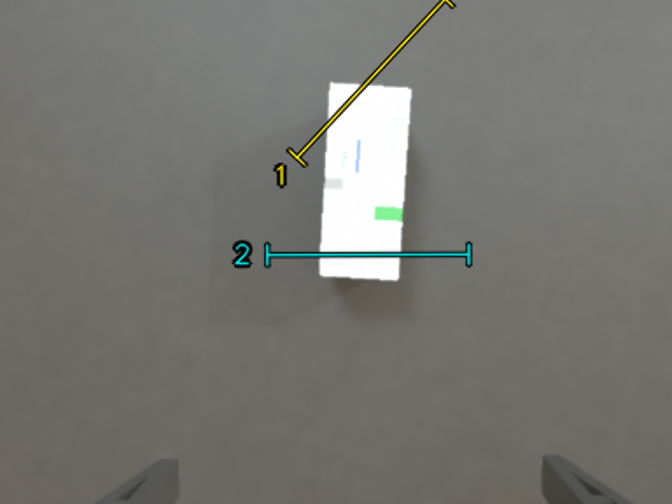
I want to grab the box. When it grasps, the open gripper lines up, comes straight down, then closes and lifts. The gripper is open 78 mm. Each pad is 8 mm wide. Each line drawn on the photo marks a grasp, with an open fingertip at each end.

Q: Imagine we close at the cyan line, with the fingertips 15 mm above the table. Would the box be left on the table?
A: No
